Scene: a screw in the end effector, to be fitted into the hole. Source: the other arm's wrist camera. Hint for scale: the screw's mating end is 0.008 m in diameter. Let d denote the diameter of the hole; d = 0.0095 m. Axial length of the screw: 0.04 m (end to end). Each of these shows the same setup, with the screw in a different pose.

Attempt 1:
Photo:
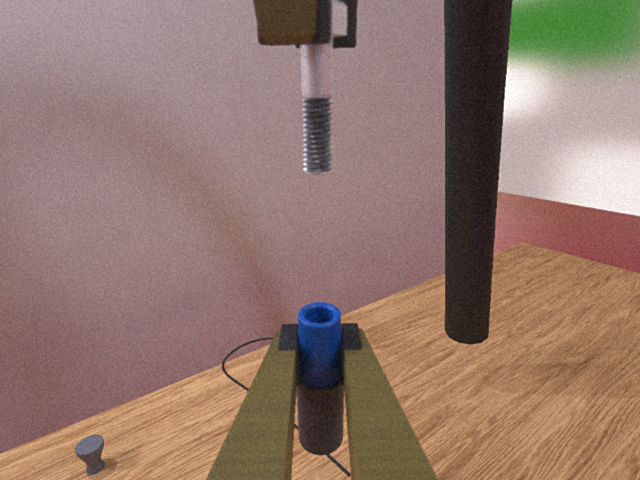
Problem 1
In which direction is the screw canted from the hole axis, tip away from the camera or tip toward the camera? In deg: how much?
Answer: 0 deg

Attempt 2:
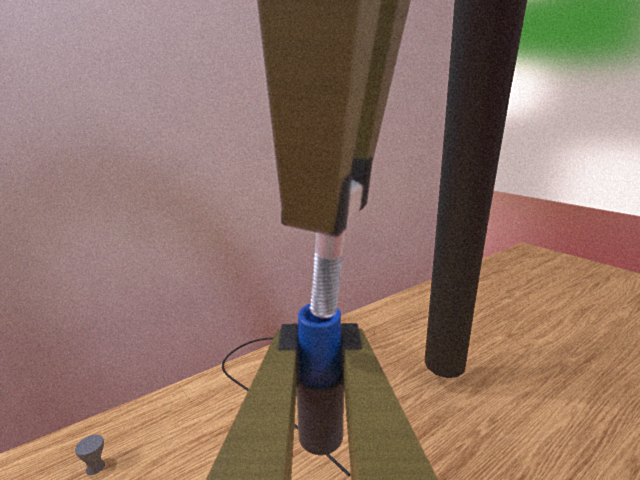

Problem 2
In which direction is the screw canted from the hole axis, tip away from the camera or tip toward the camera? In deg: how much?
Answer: Away, 2 deg

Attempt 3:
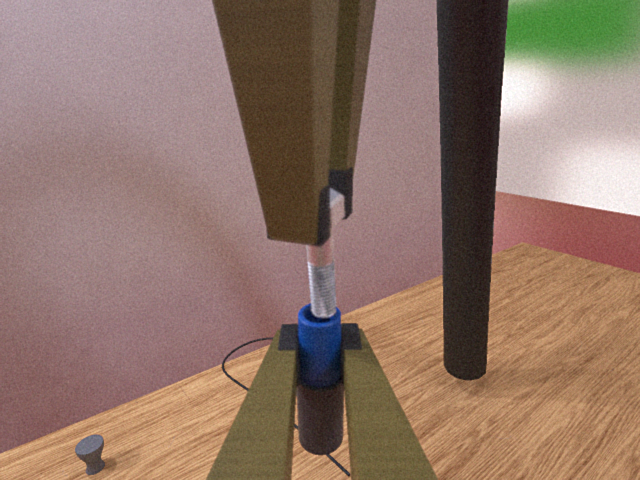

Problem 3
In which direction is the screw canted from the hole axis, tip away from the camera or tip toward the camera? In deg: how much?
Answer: Away, 7 deg

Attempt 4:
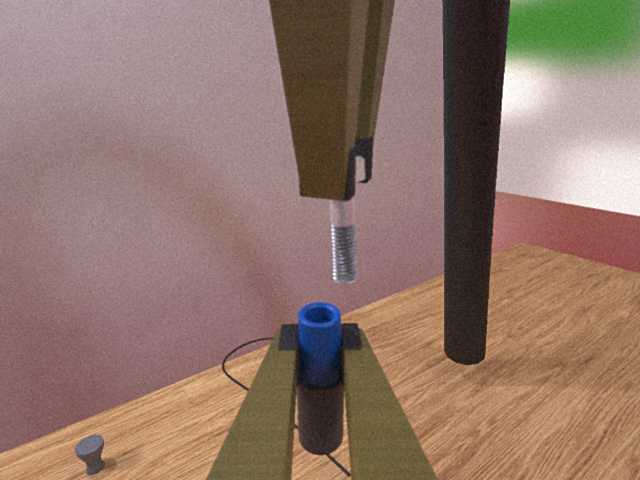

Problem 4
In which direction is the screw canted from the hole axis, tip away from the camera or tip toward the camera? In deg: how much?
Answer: Toward, 6 deg

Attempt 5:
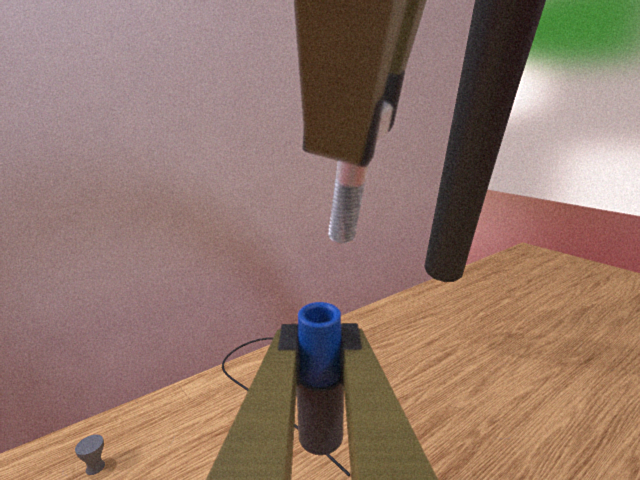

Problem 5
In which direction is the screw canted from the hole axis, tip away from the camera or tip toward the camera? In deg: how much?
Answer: Away, 16 deg

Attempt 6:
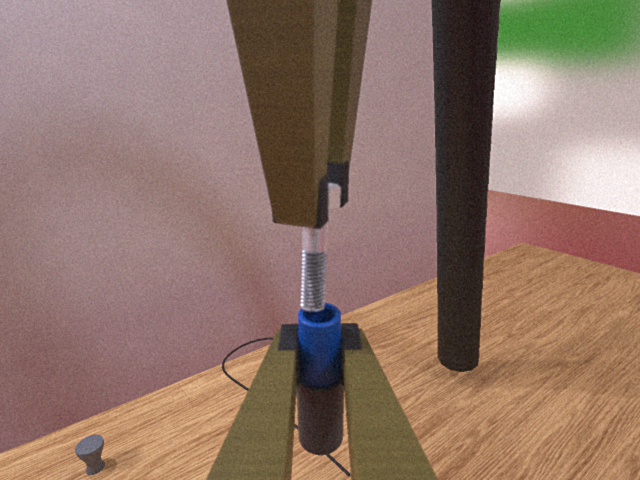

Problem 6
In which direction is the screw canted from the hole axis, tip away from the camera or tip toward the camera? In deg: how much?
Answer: Toward, 10 deg

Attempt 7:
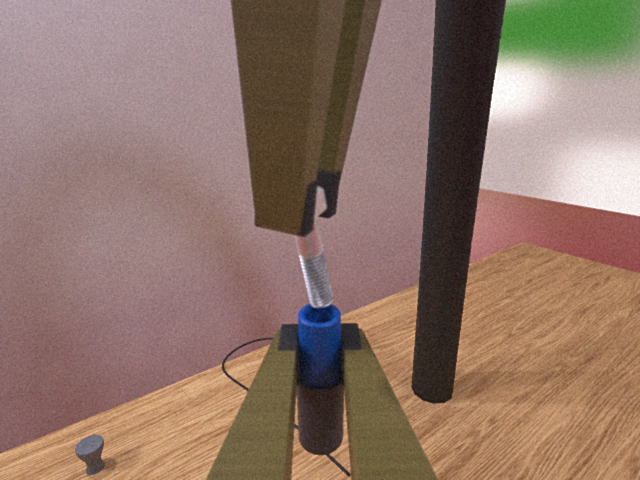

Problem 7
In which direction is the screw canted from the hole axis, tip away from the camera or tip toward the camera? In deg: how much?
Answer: Away, 5 deg

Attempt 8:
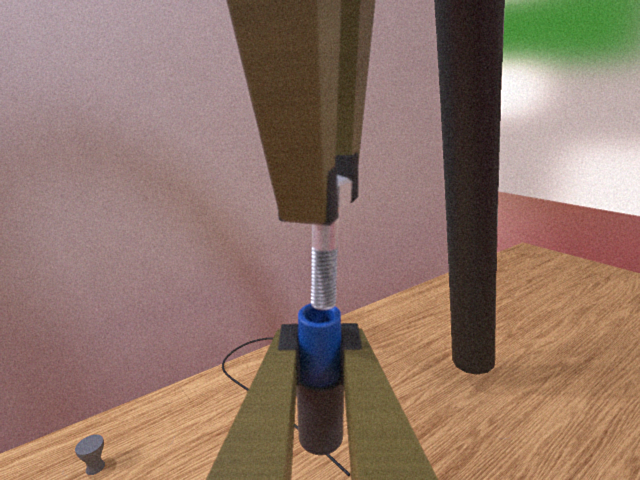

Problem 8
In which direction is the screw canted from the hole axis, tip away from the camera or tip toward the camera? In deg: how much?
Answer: Toward, 4 deg
